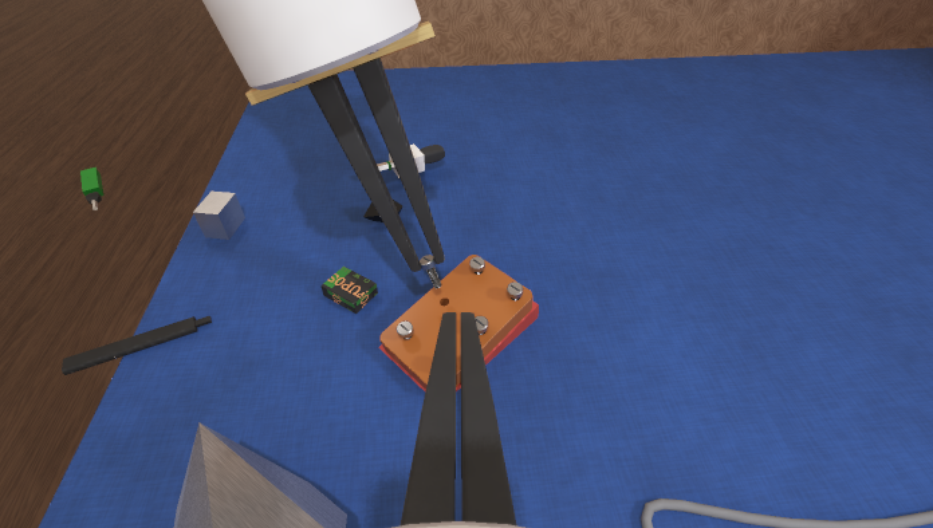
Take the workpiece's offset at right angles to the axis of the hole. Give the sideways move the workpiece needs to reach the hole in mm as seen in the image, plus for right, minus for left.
+1.3 mm
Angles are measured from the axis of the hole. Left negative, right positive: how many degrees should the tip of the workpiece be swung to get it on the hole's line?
-7°
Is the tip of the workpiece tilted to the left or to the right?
The tip is tilted to the right.
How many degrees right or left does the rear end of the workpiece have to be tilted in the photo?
7° right.
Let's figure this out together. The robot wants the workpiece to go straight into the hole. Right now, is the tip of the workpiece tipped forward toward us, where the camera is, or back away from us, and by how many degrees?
Forward toward us, 19 degrees.
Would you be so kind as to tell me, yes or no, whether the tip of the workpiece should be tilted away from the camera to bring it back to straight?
Yes
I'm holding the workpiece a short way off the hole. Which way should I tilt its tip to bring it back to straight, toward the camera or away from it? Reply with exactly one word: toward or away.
away
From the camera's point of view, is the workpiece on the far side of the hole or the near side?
The far side
